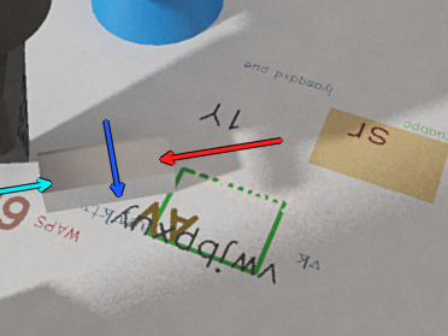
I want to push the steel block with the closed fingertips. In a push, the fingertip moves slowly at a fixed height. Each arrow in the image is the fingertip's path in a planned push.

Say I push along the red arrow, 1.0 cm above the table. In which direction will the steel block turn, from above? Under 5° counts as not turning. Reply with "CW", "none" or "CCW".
none
